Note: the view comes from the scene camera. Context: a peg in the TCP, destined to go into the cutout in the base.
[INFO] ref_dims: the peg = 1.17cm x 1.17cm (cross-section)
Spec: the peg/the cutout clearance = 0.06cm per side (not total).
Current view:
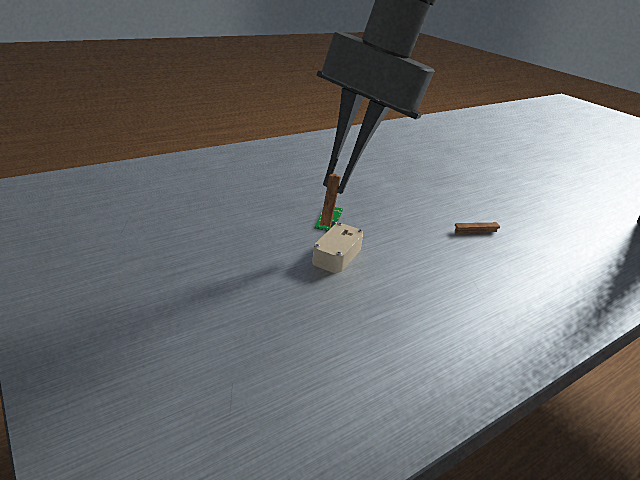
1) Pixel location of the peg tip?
(326, 225)
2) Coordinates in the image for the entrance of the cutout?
(347, 233)
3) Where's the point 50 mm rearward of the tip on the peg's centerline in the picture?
(333, 186)
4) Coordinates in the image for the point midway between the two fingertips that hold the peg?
(332, 189)
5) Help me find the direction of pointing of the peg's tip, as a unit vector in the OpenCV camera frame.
[-0.17, 0.89, 0.43]
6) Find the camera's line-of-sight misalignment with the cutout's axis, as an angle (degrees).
59°
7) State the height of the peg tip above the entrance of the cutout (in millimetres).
14.2 mm
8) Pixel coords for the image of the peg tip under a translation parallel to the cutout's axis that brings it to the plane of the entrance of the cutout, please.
(325, 234)
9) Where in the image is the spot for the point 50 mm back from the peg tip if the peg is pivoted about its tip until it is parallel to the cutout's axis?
(329, 188)
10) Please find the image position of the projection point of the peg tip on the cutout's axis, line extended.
(348, 223)
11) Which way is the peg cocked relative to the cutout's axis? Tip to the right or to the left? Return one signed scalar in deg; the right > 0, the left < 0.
-5
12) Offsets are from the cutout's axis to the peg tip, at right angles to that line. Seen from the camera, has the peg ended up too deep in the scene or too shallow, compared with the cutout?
Too shallow
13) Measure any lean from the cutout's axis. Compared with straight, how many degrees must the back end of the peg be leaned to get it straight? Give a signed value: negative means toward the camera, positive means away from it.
-7°
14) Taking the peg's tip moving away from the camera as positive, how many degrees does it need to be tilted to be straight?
7°
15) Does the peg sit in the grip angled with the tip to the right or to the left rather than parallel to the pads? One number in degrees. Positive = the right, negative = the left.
9
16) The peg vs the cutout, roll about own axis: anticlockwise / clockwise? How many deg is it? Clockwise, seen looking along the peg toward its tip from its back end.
Unclear from this view: probably between 22° clockwise and 27° anticlockwise. A closer look or another angle would help.
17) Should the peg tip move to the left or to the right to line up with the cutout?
Right
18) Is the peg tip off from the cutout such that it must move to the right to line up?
Yes
